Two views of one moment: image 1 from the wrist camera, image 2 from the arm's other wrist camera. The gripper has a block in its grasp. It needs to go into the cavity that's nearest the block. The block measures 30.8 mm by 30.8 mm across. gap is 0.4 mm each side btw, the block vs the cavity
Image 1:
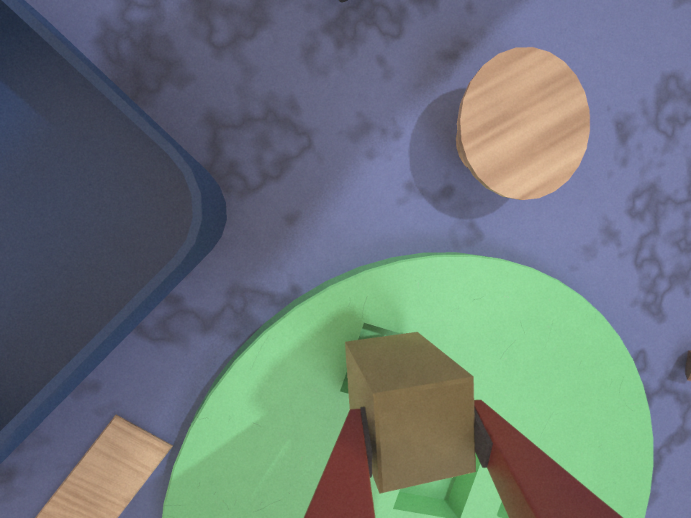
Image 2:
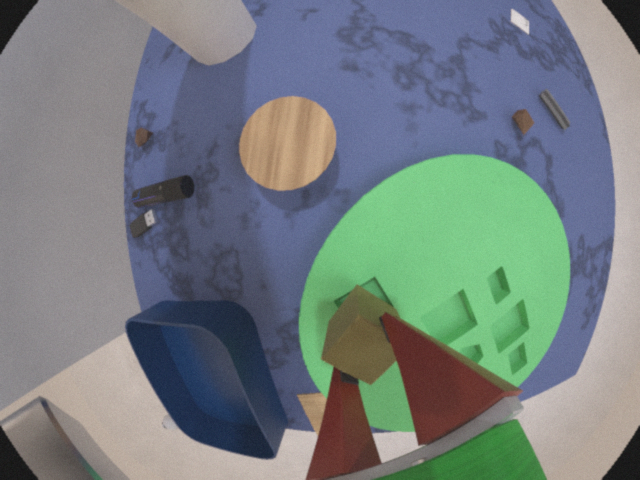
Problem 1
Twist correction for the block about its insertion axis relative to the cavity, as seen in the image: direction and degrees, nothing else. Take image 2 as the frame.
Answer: clockwise 23°
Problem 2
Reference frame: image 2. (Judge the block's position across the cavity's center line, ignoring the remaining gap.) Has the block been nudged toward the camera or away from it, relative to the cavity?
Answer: Away from it
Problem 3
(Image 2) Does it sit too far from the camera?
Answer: Yes.
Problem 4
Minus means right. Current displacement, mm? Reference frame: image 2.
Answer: 3 mm
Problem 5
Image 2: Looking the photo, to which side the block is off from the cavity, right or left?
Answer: Left
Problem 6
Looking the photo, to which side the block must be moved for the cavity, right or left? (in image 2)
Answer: Right
